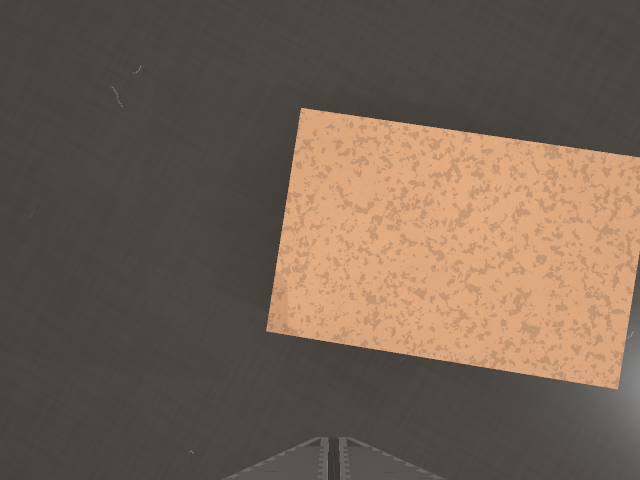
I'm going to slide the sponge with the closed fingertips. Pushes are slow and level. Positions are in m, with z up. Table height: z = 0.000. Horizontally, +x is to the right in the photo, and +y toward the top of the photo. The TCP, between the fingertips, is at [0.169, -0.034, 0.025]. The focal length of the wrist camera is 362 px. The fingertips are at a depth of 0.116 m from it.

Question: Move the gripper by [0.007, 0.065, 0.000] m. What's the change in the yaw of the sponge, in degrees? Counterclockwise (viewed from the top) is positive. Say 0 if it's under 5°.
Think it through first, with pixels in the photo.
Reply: The push goes from [333, 446] to [356, 243].
In the photo, it goes mostly up.
The center of mass is at [442, 246]. Projected to the push's height, it's at [451, 246].
The push's line passes left of the center of mass.
Pushing up, left of the center of mass, turns it clockwise.
Answer: -24

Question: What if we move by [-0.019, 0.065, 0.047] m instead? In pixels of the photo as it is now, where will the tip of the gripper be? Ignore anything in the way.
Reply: [238, 247]
